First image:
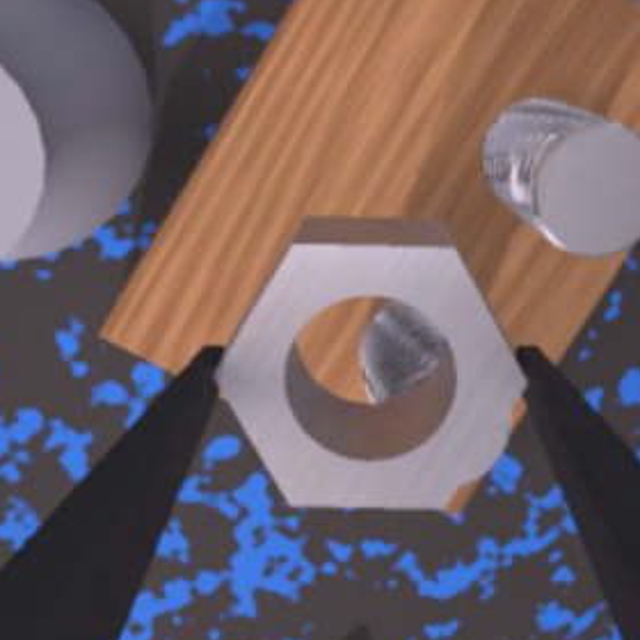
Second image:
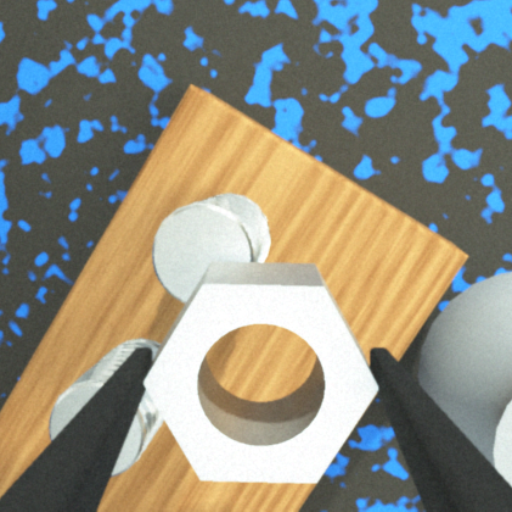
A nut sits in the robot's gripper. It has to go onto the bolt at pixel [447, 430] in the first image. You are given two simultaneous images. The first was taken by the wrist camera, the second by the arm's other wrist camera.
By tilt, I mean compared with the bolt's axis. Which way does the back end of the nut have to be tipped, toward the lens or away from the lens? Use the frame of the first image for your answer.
Away from the lens

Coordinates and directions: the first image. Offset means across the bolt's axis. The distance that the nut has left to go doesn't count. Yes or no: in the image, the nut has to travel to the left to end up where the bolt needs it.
No

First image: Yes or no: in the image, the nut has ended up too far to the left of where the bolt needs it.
Yes

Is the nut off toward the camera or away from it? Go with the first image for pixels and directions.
toward

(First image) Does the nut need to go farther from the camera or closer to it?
Farther from the camera, by 19.1 mm.

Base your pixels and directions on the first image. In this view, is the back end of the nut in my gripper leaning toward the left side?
Yes
